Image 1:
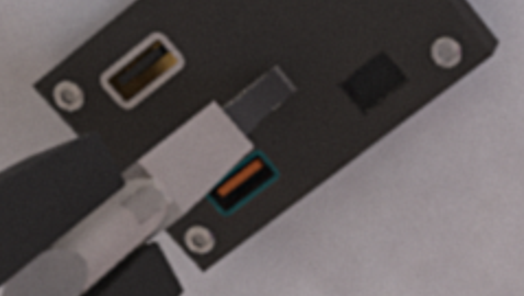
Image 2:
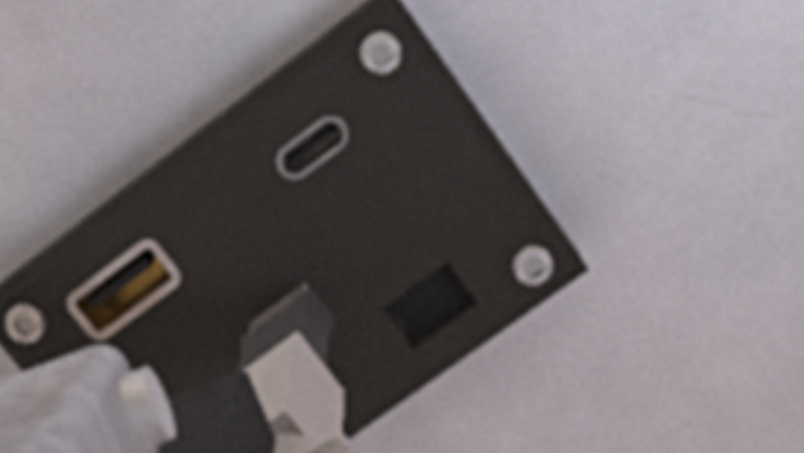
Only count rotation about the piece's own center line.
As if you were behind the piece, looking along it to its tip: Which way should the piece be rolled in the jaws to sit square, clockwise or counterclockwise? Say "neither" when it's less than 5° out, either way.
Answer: clockwise
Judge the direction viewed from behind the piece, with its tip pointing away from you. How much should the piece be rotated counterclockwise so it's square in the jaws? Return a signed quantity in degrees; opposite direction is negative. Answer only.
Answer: -15
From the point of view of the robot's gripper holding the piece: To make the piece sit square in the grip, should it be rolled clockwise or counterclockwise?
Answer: clockwise
